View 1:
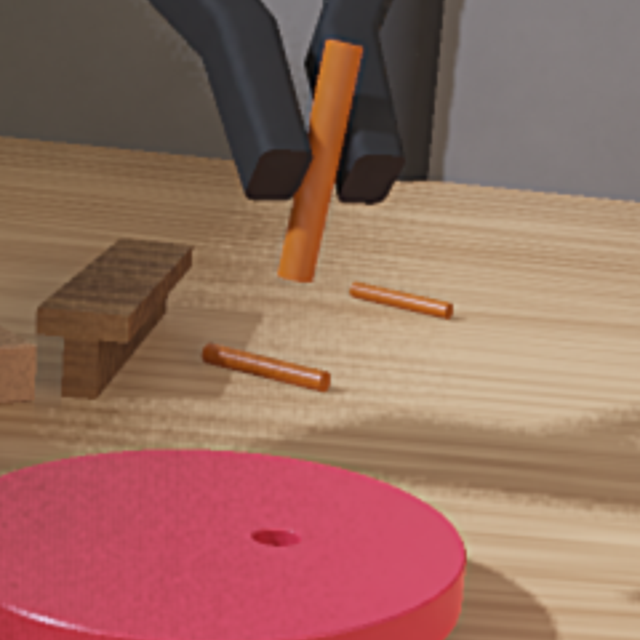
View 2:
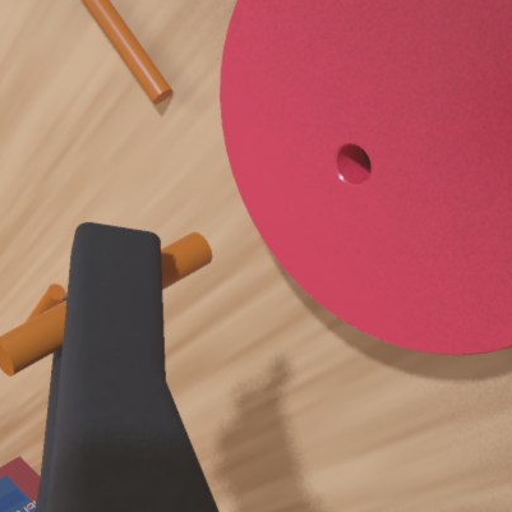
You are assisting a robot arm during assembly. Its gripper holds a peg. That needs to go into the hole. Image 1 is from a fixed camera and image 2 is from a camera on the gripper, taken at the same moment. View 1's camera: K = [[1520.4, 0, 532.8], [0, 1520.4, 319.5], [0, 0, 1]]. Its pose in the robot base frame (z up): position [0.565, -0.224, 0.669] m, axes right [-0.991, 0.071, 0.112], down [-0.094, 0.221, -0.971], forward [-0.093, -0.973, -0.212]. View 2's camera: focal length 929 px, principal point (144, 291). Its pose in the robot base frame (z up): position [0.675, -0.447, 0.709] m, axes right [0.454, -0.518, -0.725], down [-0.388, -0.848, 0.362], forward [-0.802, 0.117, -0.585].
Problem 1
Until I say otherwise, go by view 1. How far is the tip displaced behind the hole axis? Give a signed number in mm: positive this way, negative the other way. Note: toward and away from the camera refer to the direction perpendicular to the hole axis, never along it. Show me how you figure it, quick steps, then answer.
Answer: View 1: tip at (295, 278), hole at (277, 536)
View 2: tip at (199, 248), hole at (352, 165)
Let g be the gap along the axis, d the offset away from view 1's camera, and s the offset to the right in view 1
s ≈ -0.4 mm
In view 1 it looks 35.2 mm out along the axis: 0.93 g + 0.36 d = 35.2
In view 2 it looks 1.3 mm across the axis (down is positive): 0.97 d + 0.24 s = 1.3
Solving: g = 37.3 mm, d = 1.4 mm
Final answer: 1.4
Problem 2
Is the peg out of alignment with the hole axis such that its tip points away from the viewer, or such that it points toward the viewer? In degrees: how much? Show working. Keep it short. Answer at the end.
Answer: If it were straight, the peg would be seen about 78° from end-on
It's seen about 80° from end-on
Its back end leans 80 - 78 = 2° away from the viewer, so its tip points toward the viewer
Final answer: Toward, 2 degrees
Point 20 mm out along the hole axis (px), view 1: (288, 401)
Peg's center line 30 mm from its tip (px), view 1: (340, 62)
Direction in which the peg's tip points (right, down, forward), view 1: [-0.23, 0.96, 0.17]
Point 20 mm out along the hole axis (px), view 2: (272, 203)
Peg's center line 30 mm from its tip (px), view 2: (19, 348)
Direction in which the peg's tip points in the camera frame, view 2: [0.76, -0.43, 0.49]
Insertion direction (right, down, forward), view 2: [0.73, -0.36, 0.59]
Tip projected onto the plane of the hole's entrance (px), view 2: (359, 171)
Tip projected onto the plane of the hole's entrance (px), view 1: (274, 532)
